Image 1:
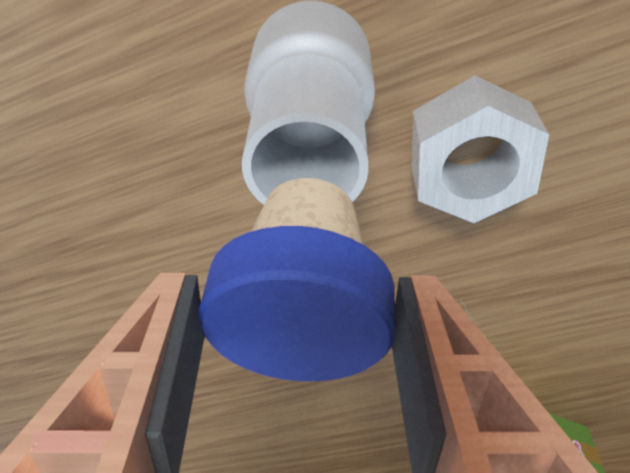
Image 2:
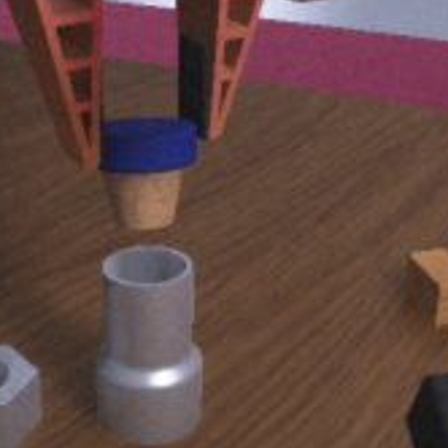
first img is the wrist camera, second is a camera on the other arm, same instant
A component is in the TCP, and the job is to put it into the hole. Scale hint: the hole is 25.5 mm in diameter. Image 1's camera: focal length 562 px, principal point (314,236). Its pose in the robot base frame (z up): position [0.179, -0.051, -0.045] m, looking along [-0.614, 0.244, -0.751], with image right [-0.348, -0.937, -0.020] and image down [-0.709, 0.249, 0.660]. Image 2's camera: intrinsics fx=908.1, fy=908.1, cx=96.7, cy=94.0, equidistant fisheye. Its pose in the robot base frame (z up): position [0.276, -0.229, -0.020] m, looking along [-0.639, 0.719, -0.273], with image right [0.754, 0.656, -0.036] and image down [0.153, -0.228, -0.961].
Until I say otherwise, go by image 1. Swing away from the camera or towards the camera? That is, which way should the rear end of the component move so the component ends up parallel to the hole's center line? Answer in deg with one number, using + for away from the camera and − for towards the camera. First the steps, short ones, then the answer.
Leading end at (310,211)
30 mm back along its center line: (295,333)
If it were straight, that would be at (305,321)
The difference has a component of 13.7 px away from the camera
At about 3.72 px/mm, that's 13.7 / 3.72 = 3.7 mm
Its rear end leans asin(3.7 / 30) = 7° that way, so its leading end points towards the camera
Final answer: -7

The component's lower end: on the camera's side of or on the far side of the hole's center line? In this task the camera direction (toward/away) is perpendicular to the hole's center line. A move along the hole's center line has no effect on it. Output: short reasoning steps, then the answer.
Image 1: leading end at (310,211), hole at (305,169)
Image 2: leading end at (144,220), hole at (147,265)
Let g be the gap along the axis, d the offset away from image 1's camera, and s the offset to the right in image 1
s ≈ 1.6 mm
In image 1 it looks 8.7 mm out along the axis: 0.57 g + 0.82 d - 0.01 s = 8.7
In image 2 it looks 14.3 mm out along the axis: 0.89 g + 0.4 d - 0.21 s = 14.3
Solving: g = 17.0 mm, d = -1.2 mm
Final answer: Camera's side

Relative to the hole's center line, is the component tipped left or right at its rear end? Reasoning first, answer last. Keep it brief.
Leading end at (310,211)
30 mm back along its center line: (295,333)
If it were straight, that would be at (305,321)
The difference has a component of 9.0 px left
At about 5.78 px/mm, that's 9.0 / 5.78 = 1.6 mm
Its rear end leans asin(1.6 / 30) = 3° that way, so its leading end points right
Final answer: Left
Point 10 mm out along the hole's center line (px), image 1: (303,195)
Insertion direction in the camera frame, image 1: [0.02, -0.66, 0.75]
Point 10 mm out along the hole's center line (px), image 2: (147,238)
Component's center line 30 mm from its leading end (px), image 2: (141,128)
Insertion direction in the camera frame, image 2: [0.04, 0.96, 0.27]
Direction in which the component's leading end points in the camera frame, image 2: [0.04, 0.99, 0.14]
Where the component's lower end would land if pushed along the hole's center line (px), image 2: (144,268)
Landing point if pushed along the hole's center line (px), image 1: (312,166)

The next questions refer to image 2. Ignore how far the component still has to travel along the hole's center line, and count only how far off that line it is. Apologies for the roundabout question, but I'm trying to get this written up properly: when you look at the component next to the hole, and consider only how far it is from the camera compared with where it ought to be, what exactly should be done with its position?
Move it farther from the camera
